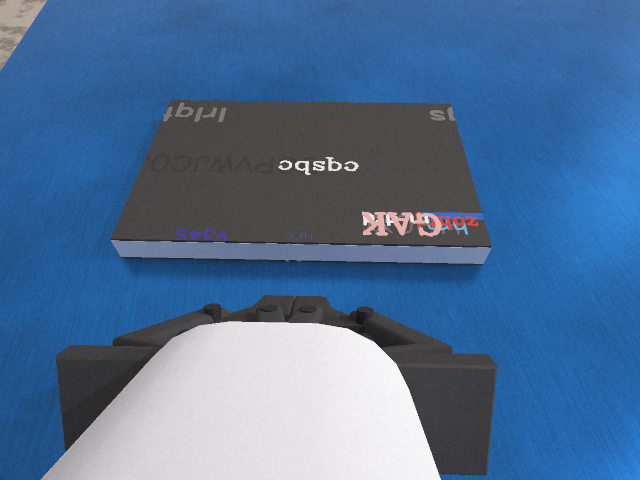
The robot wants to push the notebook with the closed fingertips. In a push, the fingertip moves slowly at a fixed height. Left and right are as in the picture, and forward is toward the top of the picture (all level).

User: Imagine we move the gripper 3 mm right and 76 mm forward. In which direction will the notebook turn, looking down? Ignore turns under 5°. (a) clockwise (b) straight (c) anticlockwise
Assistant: b
